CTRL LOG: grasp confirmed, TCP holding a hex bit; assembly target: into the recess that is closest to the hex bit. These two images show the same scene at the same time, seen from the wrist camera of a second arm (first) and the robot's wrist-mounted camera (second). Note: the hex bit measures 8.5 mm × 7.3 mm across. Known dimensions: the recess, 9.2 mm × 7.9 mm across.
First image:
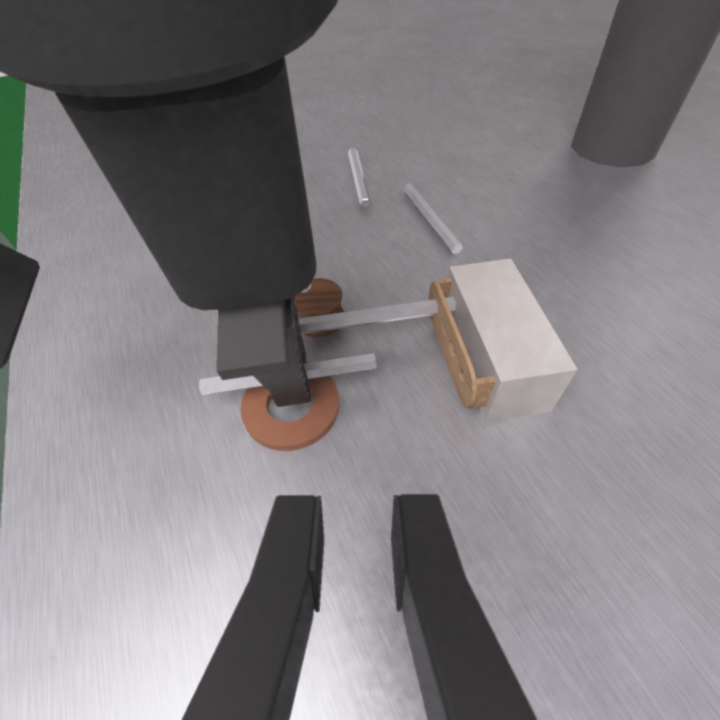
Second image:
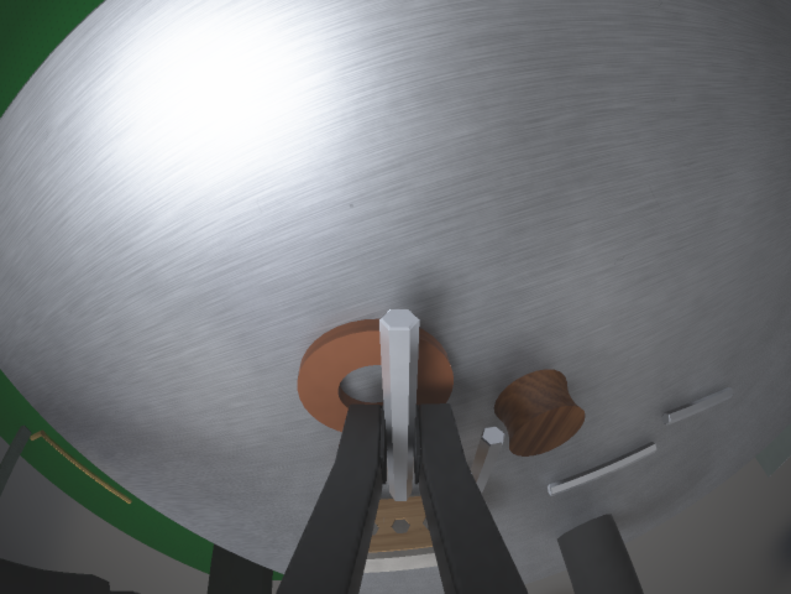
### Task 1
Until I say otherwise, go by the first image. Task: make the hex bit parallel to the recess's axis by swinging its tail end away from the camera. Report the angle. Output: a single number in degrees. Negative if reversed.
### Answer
0.0
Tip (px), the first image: [375, 360]
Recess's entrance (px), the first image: [451, 348]
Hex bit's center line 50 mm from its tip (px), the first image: [273, 376]
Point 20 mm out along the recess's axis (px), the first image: [411, 354]
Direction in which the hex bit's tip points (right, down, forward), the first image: [0.99, -0.15, 0.06]
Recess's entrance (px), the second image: [400, 525]
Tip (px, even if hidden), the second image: [400, 493]
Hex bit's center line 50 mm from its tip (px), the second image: [400, 417]
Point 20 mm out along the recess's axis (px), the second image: [400, 511]
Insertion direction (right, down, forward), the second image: [0.00, 0.84, 0.54]
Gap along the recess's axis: 38.2 mm
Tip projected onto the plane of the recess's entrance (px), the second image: [400, 524]
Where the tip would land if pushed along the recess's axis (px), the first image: [451, 349]
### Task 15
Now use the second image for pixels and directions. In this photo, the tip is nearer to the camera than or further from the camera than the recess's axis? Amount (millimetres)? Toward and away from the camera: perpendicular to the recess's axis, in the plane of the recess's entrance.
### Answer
Further, 0.6 mm
